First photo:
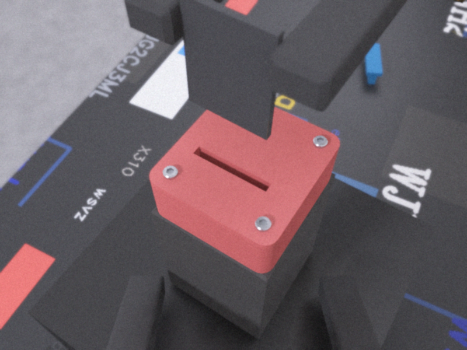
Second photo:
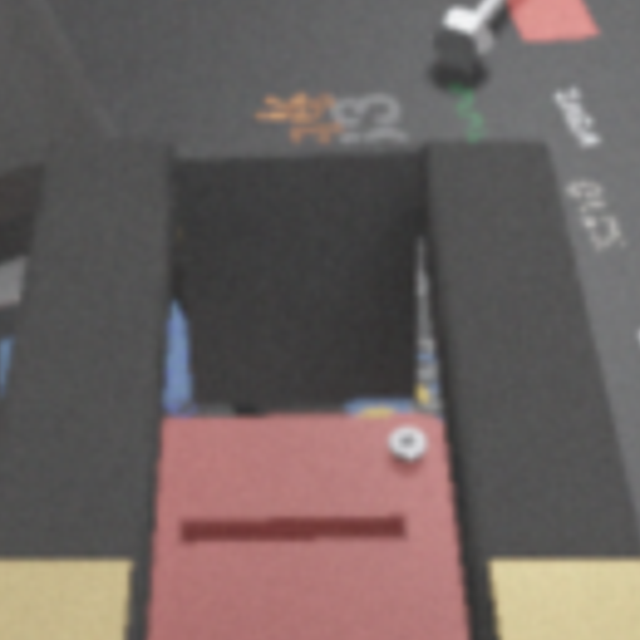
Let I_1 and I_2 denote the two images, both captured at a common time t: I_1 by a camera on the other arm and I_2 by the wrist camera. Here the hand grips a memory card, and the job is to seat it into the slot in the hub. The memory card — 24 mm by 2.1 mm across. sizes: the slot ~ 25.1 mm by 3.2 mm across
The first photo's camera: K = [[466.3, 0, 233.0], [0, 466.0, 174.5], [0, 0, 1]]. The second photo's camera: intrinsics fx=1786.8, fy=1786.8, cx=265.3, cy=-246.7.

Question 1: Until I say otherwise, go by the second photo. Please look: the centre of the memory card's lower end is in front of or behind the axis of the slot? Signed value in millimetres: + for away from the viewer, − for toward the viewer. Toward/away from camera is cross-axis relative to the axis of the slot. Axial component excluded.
-1.0
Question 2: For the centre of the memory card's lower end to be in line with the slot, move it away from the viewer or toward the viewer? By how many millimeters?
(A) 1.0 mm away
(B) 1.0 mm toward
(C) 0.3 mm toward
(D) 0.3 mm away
A
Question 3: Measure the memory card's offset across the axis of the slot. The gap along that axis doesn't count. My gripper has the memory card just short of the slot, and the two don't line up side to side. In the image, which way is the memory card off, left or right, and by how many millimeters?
Right, 1.4 mm
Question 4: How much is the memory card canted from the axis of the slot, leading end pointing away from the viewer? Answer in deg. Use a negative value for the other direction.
0
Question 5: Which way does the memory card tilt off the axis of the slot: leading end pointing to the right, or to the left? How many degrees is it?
1 deg right
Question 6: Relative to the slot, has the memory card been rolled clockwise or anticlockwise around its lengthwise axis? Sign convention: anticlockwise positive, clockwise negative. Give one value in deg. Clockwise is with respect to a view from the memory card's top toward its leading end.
-1
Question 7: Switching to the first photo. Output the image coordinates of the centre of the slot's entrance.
[231, 168]
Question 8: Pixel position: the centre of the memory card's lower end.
[228, 117]
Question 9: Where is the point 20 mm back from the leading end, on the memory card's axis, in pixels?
[229, 57]
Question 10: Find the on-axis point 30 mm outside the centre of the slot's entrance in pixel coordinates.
[230, 94]
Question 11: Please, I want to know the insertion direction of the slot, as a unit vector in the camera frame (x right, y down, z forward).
[0.00, 0.57, 0.82]
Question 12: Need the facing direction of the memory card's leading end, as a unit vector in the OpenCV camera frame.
[-0.02, 0.57, 0.82]
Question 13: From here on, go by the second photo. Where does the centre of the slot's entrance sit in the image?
[293, 529]
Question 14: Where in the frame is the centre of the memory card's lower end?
[304, 397]
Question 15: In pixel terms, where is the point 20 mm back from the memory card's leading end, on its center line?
[299, 246]
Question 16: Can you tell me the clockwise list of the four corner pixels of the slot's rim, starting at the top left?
[180, 519], [405, 515], [407, 538], [179, 543]
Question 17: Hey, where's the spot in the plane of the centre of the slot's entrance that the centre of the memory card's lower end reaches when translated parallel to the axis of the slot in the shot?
[305, 536]
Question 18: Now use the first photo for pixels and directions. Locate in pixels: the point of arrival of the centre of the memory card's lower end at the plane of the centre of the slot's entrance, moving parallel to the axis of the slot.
[229, 163]
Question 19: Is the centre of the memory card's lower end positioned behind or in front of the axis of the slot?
behind
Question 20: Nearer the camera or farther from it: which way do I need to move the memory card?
Nearer the camera.
